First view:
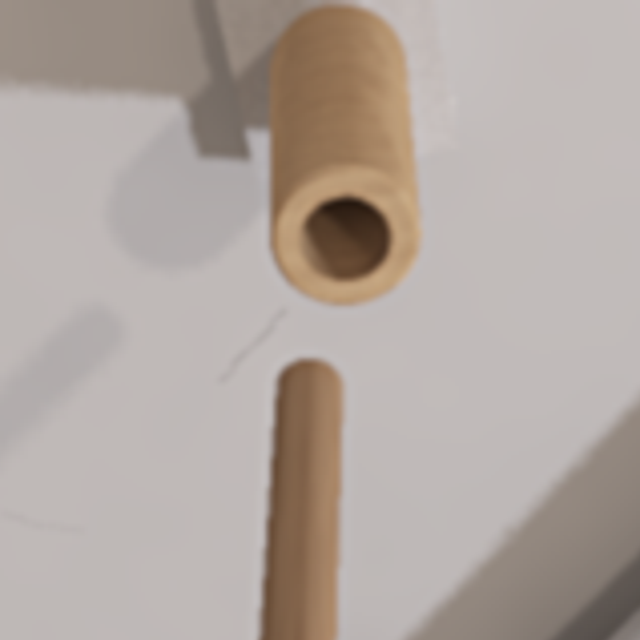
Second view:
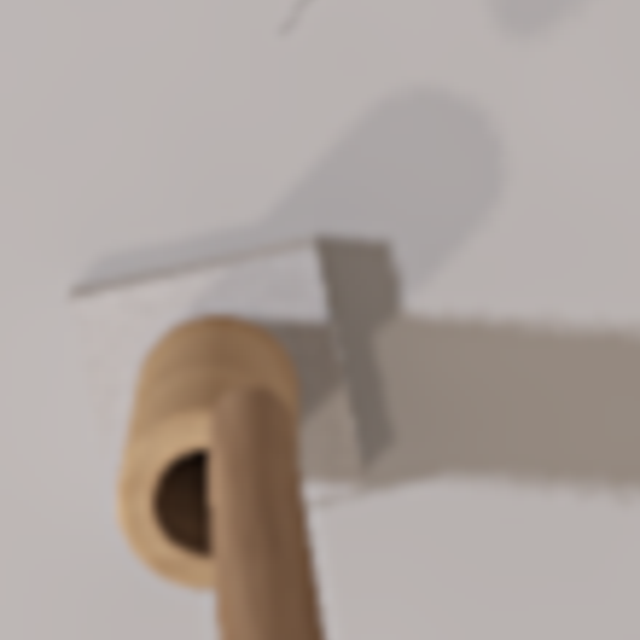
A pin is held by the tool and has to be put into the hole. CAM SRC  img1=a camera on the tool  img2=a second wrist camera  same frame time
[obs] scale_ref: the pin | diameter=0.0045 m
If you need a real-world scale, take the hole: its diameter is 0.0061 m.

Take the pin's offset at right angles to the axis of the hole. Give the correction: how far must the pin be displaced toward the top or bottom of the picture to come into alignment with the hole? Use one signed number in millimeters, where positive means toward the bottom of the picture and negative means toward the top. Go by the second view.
+6.1 mm

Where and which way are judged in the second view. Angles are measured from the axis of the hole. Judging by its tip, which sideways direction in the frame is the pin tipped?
Left

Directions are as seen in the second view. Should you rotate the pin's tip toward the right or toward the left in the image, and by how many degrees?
Toward the right, 1.9°

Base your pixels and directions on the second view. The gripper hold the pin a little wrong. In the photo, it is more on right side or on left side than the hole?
Right side
